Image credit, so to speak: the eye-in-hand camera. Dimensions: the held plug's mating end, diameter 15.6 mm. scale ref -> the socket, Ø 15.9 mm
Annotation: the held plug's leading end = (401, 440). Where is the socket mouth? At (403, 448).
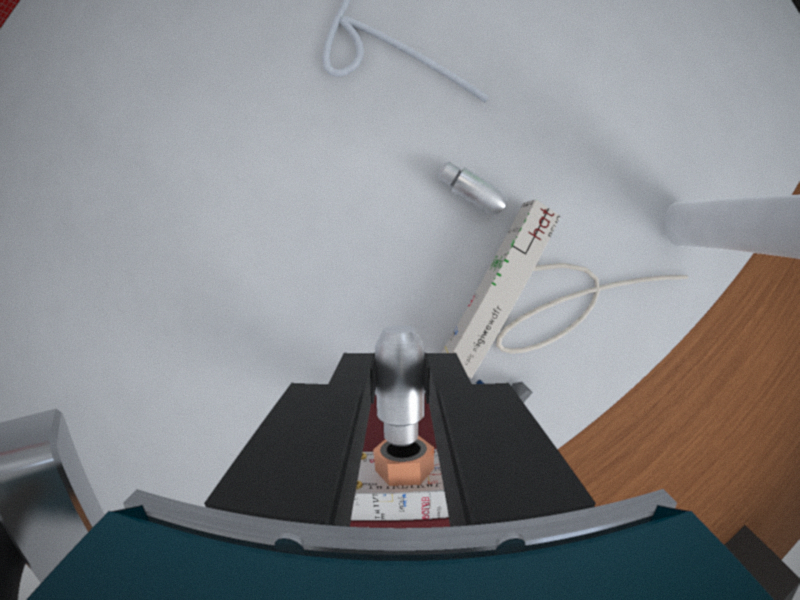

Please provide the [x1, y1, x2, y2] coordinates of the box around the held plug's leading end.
[389, 434, 413, 446]
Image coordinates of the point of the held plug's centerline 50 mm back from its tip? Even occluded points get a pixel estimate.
(399, 337)
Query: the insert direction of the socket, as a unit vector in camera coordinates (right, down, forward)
[0.04, 0.99, 0.16]
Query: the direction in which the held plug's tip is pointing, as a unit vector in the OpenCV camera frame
[0.02, 0.99, 0.16]
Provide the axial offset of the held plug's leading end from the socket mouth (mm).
2.8 mm
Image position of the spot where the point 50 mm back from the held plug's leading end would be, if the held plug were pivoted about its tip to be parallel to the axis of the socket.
(396, 337)
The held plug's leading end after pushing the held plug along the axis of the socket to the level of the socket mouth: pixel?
(401, 444)
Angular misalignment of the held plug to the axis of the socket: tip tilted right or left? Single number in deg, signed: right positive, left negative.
-1
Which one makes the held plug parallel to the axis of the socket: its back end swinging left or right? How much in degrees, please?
Left, 1°
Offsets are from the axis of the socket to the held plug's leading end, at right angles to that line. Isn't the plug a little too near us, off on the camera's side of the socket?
No
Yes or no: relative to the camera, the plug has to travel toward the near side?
Yes
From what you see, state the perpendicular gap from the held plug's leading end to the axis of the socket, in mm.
3.6 mm
